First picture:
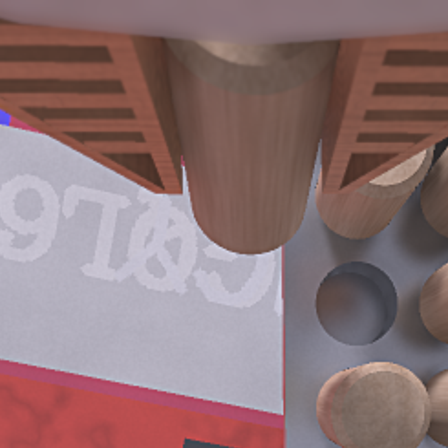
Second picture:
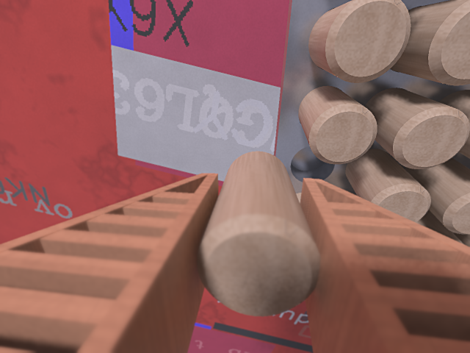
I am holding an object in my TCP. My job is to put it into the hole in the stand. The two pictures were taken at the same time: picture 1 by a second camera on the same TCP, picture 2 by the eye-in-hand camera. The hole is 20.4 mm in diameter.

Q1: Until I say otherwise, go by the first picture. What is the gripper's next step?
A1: Tilt the object's tail end 11 degrees down in the image, pivoting on its tip. Move the object 2.57 cm right and 1.17 cm down in the image. Then slide it straight in.
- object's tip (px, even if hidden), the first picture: (248, 205)
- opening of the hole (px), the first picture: (356, 303)
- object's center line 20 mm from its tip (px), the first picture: (249, 134)
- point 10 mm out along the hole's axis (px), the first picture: (364, 297)
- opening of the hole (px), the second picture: (312, 165)
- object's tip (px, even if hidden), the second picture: (257, 179)
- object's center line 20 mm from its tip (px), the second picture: (257, 207)
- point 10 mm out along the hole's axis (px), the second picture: (316, 176)
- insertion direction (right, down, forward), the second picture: [0.12, -0.51, 0.85]
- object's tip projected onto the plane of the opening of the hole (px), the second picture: (260, 139)
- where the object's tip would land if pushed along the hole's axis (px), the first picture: (251, 253)
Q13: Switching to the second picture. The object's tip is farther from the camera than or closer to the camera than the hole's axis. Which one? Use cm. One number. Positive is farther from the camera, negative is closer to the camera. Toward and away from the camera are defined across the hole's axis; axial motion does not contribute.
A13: -1.82
